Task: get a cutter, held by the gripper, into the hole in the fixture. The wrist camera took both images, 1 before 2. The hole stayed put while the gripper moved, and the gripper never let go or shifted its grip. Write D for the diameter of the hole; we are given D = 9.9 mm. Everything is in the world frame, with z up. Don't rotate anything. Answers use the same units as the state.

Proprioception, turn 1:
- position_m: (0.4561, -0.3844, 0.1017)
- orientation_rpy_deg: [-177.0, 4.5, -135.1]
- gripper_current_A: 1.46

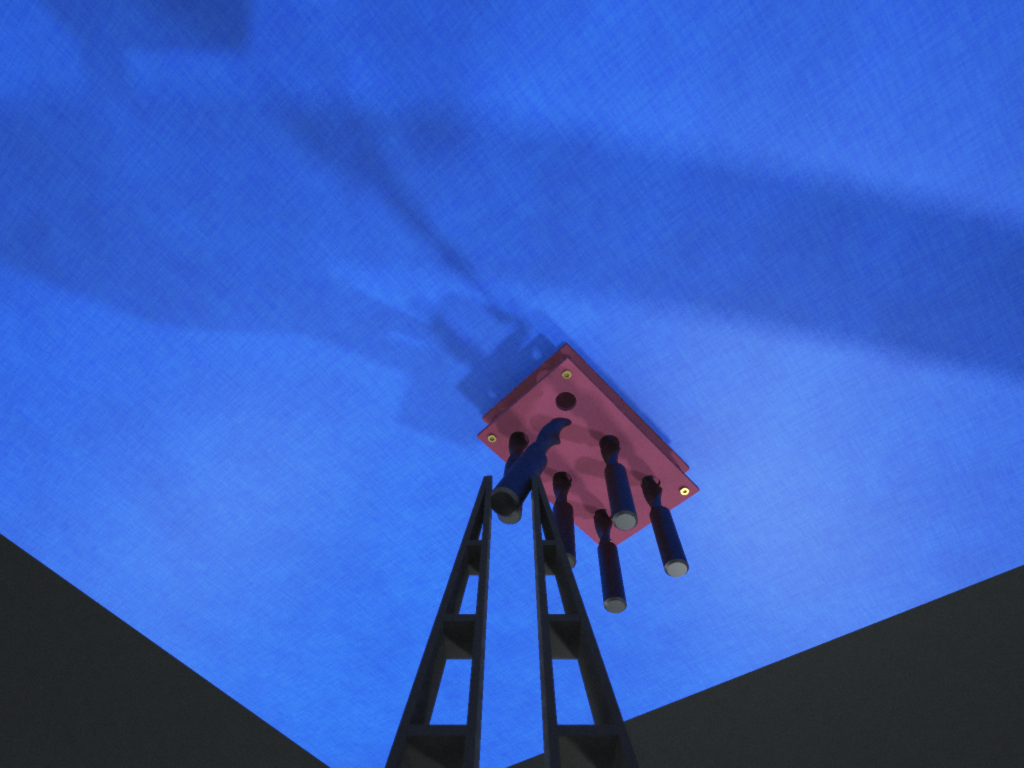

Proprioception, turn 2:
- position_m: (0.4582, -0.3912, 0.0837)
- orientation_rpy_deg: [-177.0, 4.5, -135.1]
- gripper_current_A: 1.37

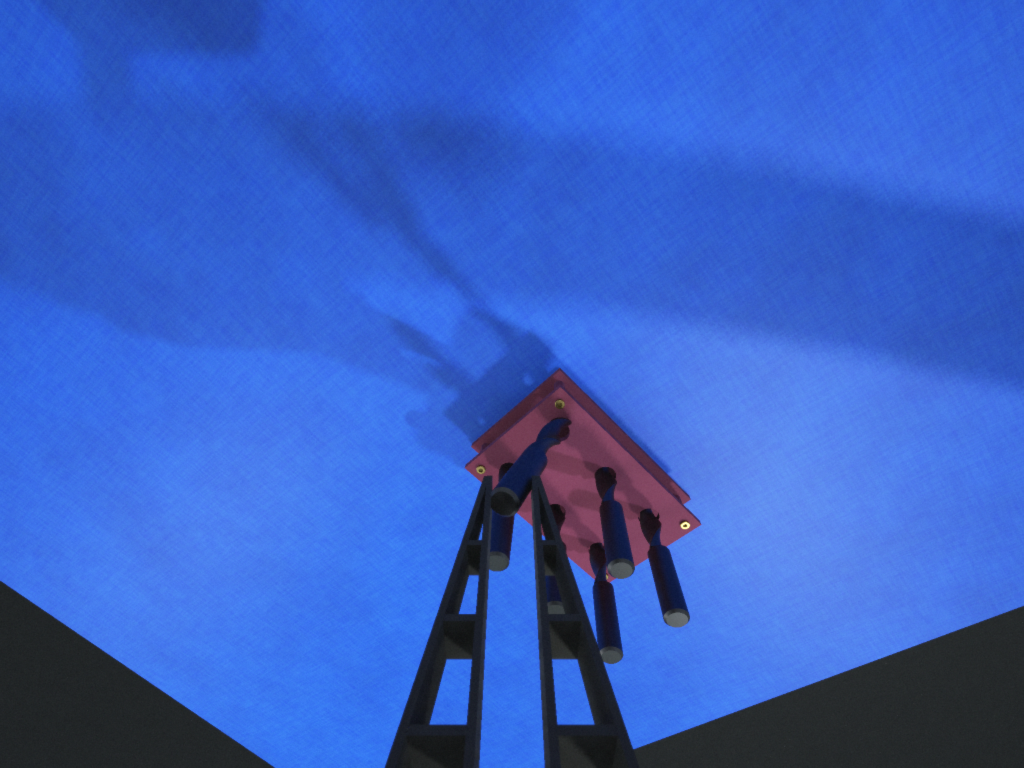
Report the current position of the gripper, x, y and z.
(0.4582, -0.3912, 0.0837)
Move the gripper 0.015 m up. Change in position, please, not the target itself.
(0.0000, 0.0000, 0.0150)
